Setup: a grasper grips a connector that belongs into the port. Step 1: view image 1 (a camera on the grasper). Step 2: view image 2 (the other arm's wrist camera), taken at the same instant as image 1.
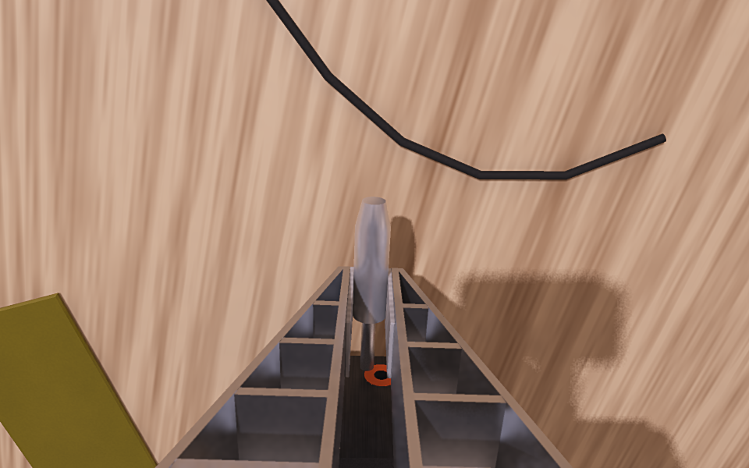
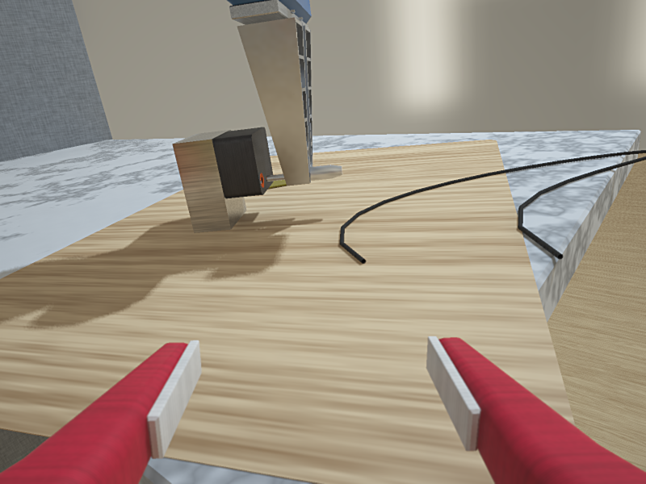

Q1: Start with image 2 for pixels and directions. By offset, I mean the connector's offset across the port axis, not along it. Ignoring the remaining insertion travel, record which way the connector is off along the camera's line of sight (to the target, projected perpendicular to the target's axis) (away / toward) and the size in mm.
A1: Away, 4.2 mm

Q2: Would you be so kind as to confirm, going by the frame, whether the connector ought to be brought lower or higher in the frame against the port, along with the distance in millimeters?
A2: Lower, 0.8 mm

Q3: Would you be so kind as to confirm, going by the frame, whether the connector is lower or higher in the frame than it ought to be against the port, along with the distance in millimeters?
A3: Higher, 0.8 mm
